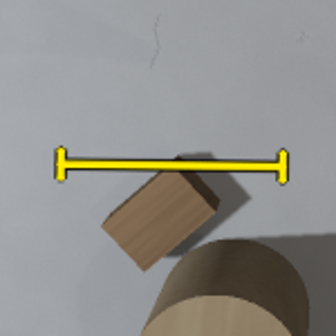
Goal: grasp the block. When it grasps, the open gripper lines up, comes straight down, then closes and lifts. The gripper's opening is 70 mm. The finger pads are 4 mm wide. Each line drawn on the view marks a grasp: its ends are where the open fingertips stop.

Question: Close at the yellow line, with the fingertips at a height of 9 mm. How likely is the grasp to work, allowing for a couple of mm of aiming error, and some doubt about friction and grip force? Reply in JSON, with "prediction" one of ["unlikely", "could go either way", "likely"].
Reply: {"prediction": "unlikely"}
